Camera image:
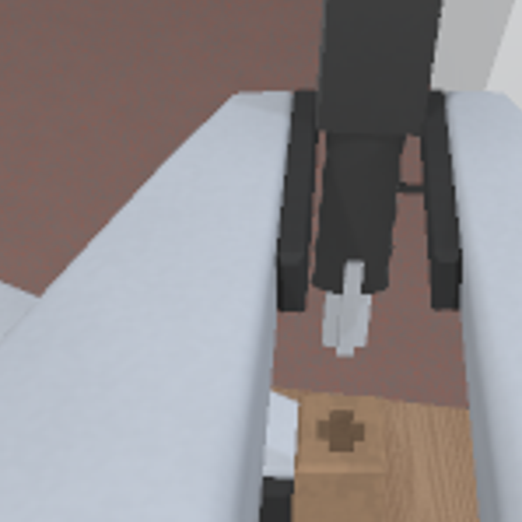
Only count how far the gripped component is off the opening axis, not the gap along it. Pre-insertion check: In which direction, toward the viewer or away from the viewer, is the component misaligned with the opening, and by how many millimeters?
Toward the viewer, 1.1 mm
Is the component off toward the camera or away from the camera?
toward the camera
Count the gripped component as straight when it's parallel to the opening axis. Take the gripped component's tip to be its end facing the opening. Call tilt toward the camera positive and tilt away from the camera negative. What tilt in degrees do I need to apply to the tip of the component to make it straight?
-3°
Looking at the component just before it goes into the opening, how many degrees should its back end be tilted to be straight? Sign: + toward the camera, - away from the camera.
+3°
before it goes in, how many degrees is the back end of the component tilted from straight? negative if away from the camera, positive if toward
-3°
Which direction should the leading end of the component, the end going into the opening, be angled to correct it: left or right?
right
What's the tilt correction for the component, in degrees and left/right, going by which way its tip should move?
4° right
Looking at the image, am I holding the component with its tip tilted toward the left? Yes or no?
Yes
